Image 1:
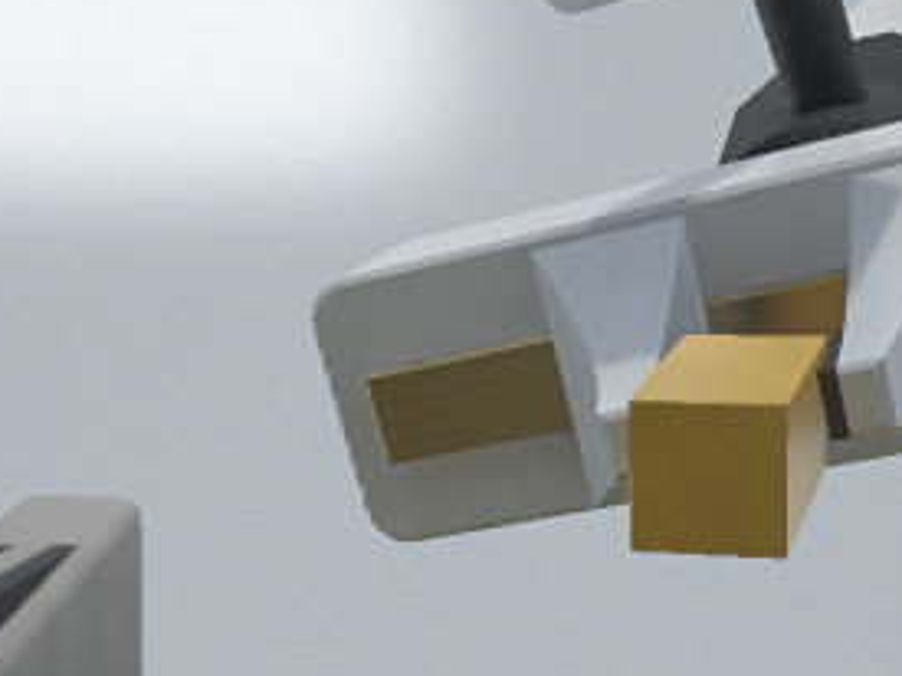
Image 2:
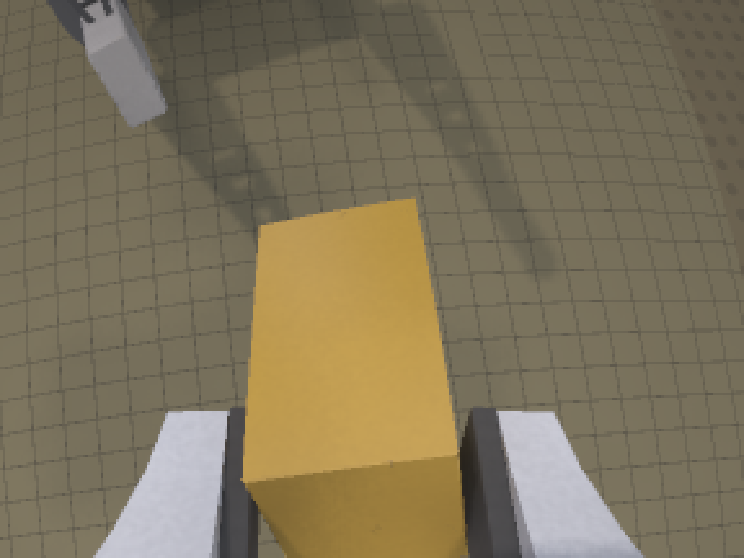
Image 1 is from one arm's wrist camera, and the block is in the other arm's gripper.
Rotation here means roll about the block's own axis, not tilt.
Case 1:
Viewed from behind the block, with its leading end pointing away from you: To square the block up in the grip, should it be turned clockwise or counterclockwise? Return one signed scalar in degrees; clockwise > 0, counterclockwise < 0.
12.8
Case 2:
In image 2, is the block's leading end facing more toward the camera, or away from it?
Away
